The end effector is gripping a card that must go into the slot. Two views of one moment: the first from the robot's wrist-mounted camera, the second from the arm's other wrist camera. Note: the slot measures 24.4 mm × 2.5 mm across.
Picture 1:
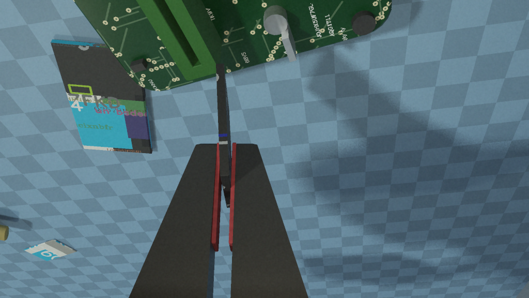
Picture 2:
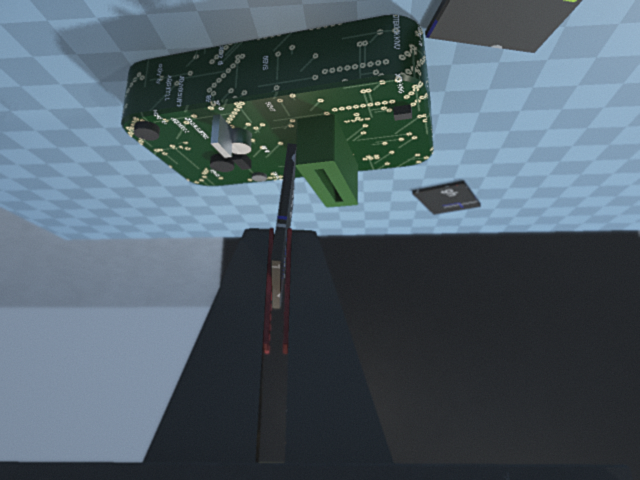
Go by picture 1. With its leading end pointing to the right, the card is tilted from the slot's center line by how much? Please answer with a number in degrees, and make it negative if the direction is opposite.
-7

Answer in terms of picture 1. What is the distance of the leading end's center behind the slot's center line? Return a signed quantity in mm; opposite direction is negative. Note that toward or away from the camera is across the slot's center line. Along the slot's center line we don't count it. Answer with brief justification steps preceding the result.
Picture 1: leading end at [223, 88], slot at [177, 31]
Picture 2: leading end at [290, 175], slot at [329, 187]
Let g be the gap along the axis, d the offset away from picture 1's camera, and s the offset to the right in picture 1
s ≈ 14.7 mm
In picture 1 it looks 12.1 mm out along the axis: 0.58 g + 0.81 d - 0.09 s = 12.1
In picture 2 it looks -2.9 mm out along the axis: 0.92 g - 0.38 d - 0.12 s = -2.9
Solving: g = 4.3 mm, d = 13.5 mm
Final answer: 13.5

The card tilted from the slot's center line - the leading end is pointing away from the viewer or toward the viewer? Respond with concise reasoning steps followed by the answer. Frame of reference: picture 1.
If it were straight, the card would be seen about 42° from end-on
It's seen about 56° from end-on
Its tail end leans 56 - 42 = 14° away from the viewer, so its leading end points toward the viewer
Final answer: toward

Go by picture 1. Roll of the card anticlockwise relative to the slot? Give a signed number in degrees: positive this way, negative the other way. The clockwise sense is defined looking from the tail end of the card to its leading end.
-19
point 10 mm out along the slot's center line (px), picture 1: [171, 54]
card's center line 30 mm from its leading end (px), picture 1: [227, 186]
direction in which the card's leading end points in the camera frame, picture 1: [-0.08, -0.90, 0.42]
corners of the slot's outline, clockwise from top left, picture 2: [314, 169], [323, 169], [343, 201], [335, 202]
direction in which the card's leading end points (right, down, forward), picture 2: [0.07, -0.85, 0.53]
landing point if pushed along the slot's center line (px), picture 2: [291, 160]
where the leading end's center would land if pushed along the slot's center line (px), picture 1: [223, 79]

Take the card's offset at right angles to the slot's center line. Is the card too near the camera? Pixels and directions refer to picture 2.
Yes

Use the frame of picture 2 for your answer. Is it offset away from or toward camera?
Toward
